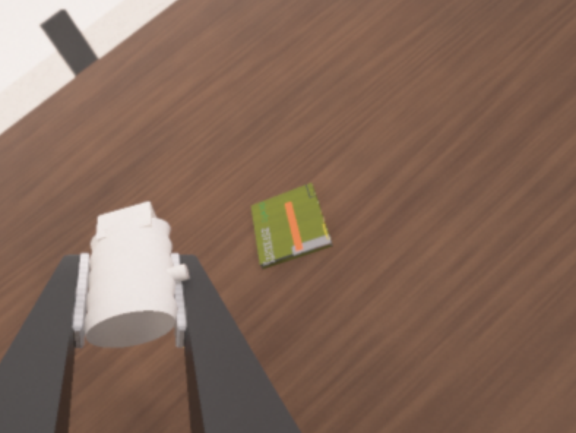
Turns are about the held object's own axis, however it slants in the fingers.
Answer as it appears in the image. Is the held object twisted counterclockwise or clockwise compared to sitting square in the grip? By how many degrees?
20 degrees counterclockwise
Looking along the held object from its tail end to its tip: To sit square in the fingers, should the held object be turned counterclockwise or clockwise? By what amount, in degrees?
20 degrees clockwise
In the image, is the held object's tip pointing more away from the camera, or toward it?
away
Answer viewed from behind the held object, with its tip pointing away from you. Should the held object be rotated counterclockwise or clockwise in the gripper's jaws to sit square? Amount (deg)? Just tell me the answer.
20 degrees clockwise
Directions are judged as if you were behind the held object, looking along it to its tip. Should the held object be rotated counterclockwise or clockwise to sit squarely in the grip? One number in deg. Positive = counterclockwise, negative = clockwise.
-20
